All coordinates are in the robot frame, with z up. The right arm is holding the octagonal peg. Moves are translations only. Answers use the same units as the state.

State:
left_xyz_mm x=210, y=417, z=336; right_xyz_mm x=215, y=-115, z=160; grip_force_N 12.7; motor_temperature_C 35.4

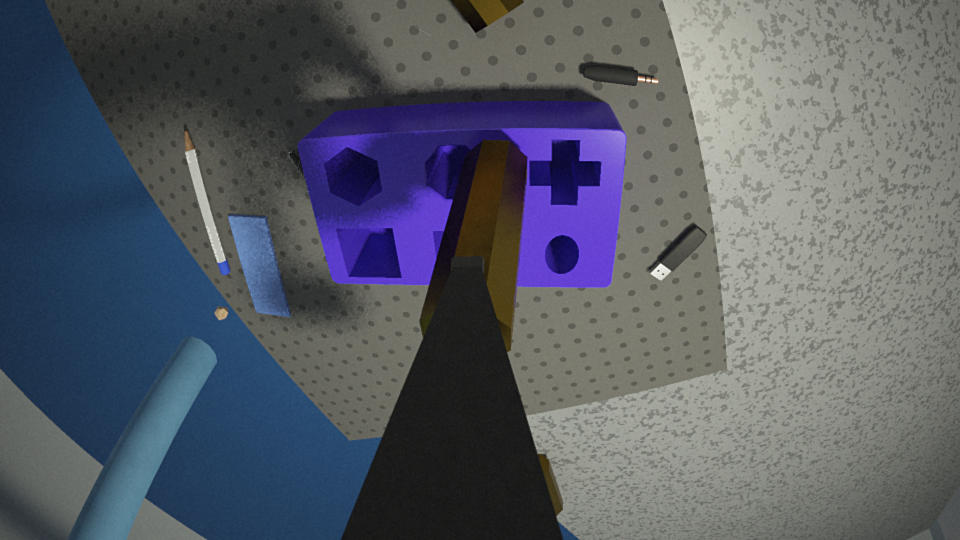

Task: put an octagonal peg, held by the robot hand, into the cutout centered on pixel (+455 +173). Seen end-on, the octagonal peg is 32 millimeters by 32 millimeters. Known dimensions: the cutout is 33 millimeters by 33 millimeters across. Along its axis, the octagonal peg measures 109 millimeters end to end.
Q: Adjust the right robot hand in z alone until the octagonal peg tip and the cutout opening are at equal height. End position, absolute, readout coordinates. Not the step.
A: x=215, y=-115, z=151
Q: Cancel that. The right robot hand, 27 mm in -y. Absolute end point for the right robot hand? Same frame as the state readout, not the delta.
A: x=215, y=-142, z=160
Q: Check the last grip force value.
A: 12.7 N
